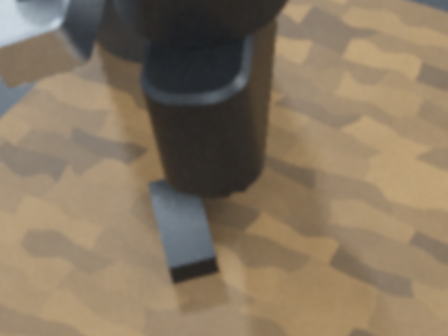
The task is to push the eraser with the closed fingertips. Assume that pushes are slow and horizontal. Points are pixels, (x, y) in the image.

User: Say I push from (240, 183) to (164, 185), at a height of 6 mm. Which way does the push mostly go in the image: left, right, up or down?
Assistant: left

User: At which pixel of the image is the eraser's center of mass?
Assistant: (183, 226)

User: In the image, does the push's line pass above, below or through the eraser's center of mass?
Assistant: Above it

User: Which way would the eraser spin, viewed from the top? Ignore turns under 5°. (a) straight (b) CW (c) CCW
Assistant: c
